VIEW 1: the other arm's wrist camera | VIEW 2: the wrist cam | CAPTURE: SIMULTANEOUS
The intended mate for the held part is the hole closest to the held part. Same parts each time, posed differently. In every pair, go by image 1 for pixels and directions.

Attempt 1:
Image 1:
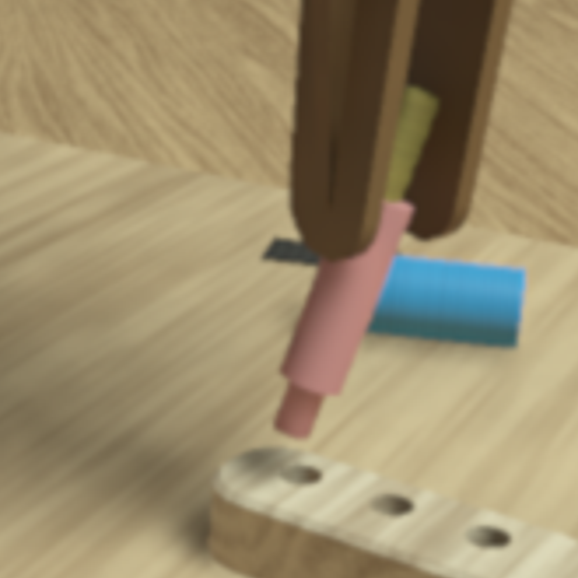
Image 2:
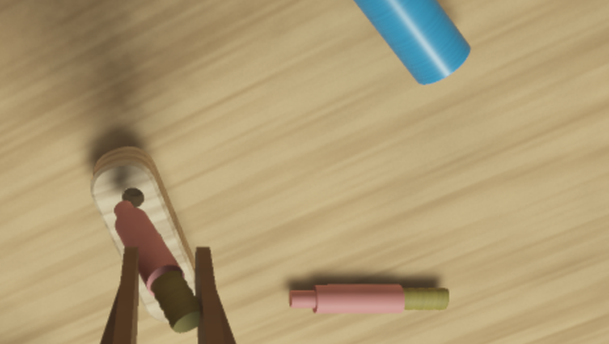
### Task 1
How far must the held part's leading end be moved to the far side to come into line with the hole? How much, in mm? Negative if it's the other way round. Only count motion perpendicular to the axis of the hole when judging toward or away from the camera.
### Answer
1.6
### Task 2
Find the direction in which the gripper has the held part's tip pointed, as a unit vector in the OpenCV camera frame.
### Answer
[-0.35, 0.91, 0.24]

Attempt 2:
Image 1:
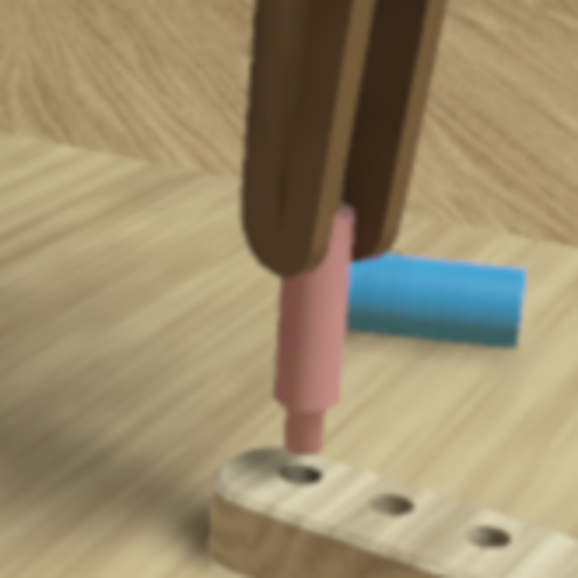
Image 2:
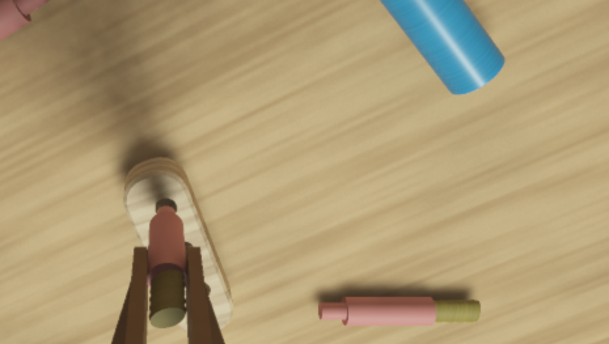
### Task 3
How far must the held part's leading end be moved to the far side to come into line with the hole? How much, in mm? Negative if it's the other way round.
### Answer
-0.1
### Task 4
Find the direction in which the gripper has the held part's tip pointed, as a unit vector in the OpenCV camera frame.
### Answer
[-0.06, 0.91, 0.41]

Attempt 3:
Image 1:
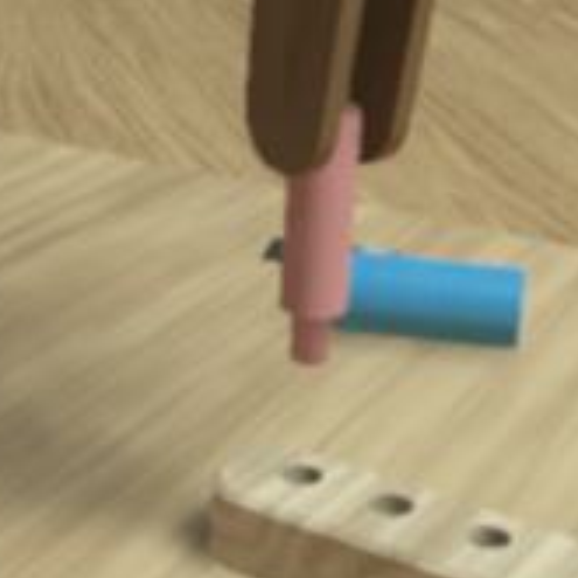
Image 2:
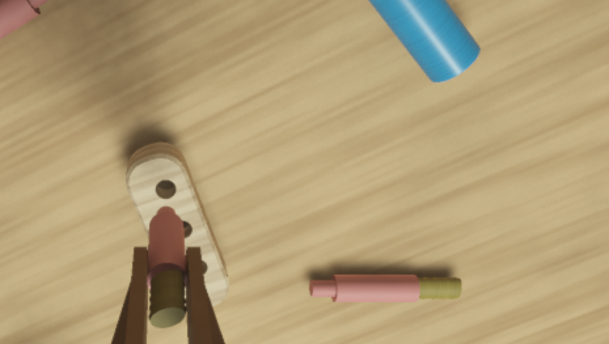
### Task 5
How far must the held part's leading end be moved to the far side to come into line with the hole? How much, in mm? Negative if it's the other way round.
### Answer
0.0
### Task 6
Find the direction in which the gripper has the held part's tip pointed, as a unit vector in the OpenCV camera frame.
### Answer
[-0.06, 0.91, 0.41]

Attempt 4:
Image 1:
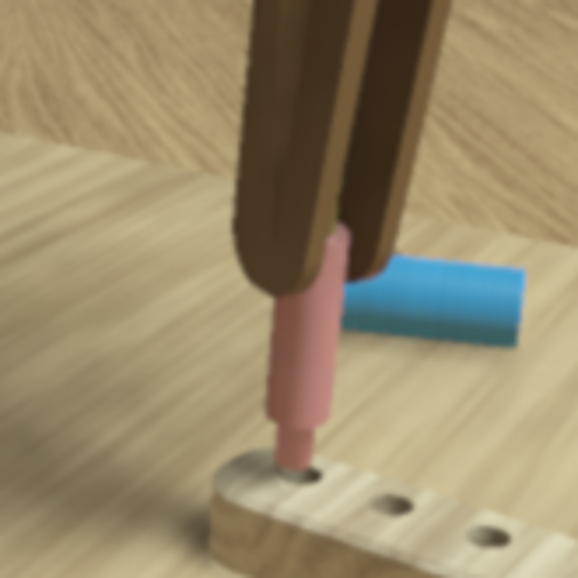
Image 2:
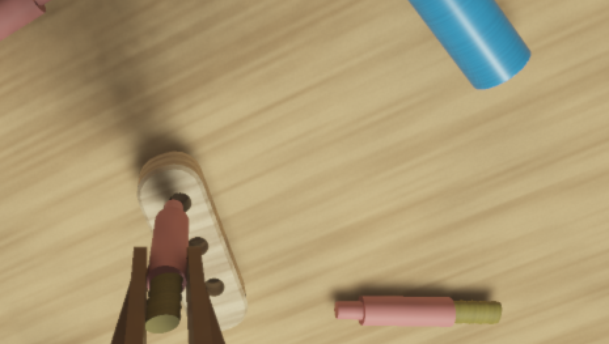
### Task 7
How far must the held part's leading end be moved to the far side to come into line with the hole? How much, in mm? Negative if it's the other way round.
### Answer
1.6
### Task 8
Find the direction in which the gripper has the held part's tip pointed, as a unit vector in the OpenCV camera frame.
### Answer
[-0.07, 0.87, 0.48]
